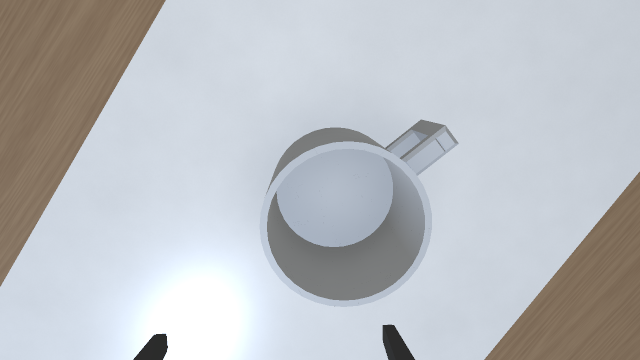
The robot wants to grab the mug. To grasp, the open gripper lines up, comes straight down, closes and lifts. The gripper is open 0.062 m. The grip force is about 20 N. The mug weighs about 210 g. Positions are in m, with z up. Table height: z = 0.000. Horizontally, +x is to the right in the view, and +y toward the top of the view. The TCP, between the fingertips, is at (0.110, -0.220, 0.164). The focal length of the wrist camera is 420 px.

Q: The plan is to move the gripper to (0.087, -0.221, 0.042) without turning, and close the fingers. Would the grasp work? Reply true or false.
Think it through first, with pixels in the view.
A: Open fingertips: (196, 219) and (305, 215)
Their height above the table: 0.042 m
Way in: clear.
The fingers overlap it by 0.037 m from their tips.
Width at the pads: 0.003 m
Once gripped, the pads press on it head-on.
Weight: about 210 g
Center of mass: (346, 197), 0.045 m horizontally from the middle of where it's gripped
The pads can hold that.
Answer: true
